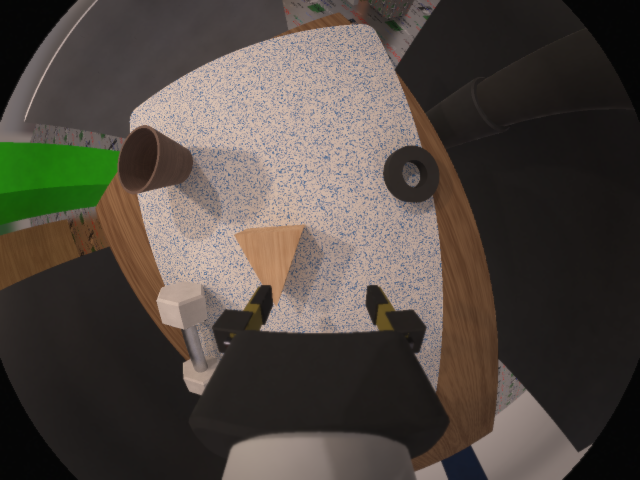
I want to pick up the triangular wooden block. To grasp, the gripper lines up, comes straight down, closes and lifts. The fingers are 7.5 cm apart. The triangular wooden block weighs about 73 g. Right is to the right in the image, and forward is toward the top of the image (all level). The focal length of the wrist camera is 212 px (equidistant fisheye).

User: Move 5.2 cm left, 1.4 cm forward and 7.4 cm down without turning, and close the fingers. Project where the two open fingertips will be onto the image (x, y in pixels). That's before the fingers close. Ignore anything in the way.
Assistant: [241, 253] and [305, 254]

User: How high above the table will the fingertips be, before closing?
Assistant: 1.7 cm

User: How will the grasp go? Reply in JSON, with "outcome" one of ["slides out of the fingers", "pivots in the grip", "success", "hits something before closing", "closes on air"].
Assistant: {"outcome": "success"}
